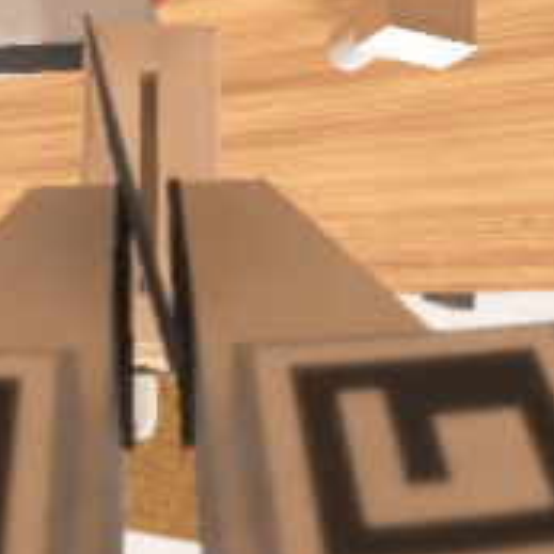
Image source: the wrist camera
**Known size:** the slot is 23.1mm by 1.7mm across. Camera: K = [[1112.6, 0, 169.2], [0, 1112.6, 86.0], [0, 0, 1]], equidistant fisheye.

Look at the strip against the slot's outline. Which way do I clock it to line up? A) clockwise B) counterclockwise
A
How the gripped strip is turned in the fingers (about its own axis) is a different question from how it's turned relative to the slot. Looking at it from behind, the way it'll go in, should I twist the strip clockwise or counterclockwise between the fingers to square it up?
clockwise
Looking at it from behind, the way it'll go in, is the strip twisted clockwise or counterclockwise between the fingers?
counterclockwise
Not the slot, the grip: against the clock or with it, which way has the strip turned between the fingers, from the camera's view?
against
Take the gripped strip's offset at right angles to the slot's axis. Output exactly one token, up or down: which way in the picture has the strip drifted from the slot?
down
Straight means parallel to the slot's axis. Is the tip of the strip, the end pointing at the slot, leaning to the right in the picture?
No
